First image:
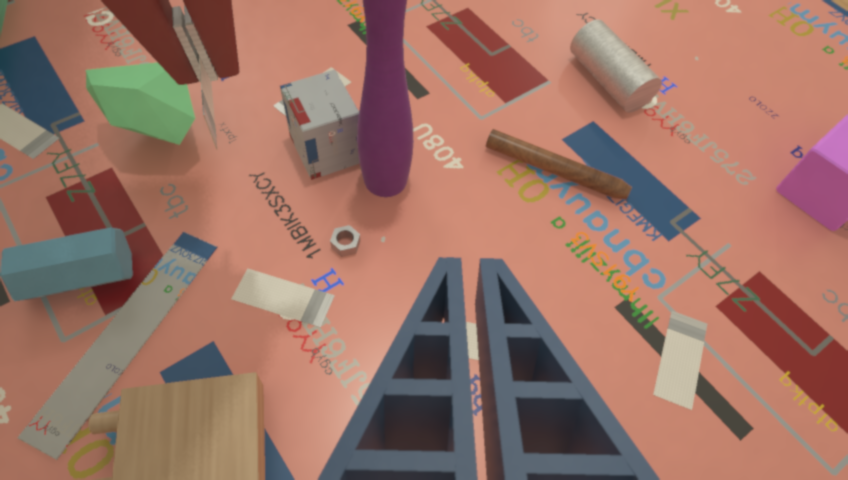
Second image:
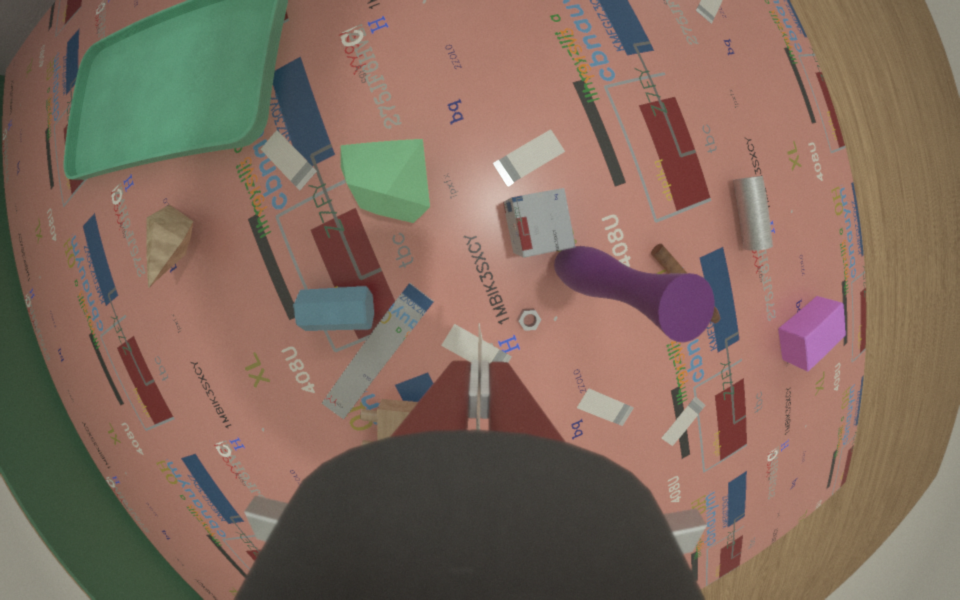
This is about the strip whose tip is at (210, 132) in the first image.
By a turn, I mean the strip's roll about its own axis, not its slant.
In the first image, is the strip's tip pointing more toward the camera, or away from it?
toward
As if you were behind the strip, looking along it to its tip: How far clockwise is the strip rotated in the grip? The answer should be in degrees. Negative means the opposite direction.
-4
